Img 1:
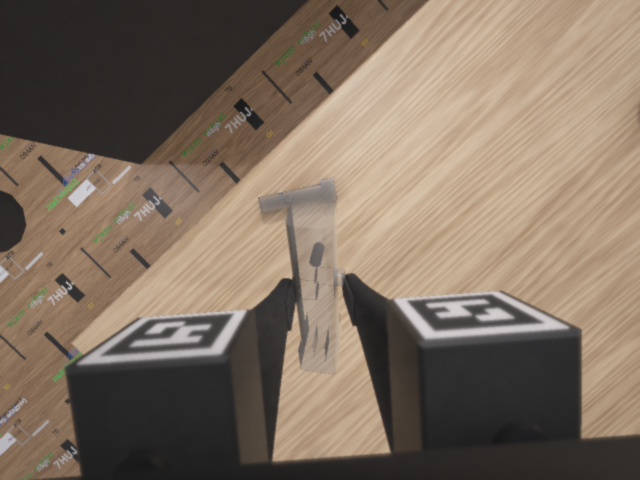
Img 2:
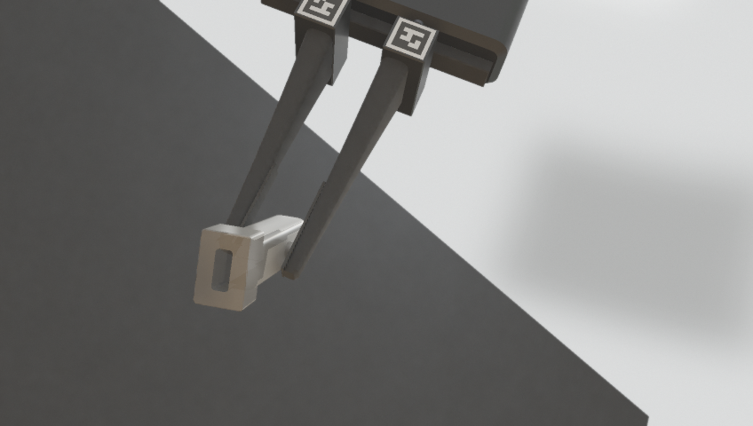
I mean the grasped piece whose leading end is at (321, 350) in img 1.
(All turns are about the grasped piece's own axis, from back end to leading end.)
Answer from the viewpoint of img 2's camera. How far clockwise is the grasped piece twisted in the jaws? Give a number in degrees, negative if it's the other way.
-12.5
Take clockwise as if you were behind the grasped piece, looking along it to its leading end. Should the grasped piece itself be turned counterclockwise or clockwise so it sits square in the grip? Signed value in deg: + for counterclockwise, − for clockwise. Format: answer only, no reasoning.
12.5
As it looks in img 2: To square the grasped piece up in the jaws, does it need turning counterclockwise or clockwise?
Clockwise
